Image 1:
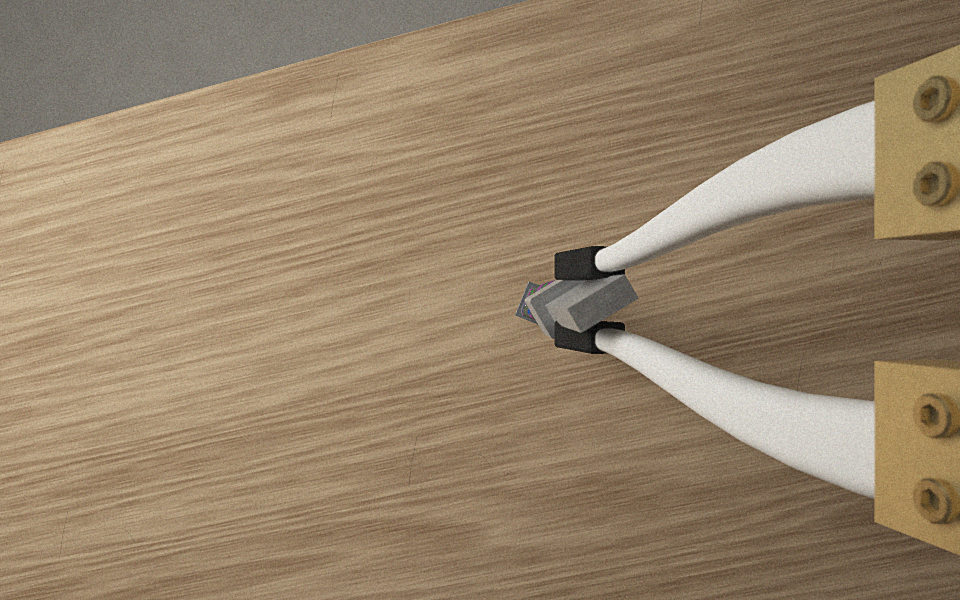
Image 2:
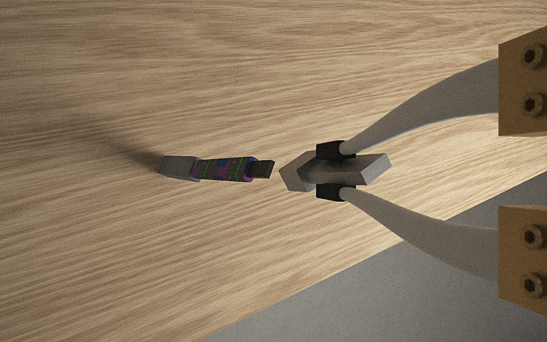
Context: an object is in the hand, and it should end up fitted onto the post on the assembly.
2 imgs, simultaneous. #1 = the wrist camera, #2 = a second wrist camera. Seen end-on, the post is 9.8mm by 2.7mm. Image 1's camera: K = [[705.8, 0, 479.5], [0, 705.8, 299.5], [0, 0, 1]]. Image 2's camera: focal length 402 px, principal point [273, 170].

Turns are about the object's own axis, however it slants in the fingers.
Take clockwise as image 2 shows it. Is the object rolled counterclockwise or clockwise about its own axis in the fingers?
Counterclockwise
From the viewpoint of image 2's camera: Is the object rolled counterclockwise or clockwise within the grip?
Counterclockwise
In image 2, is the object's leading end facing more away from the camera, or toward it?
Away
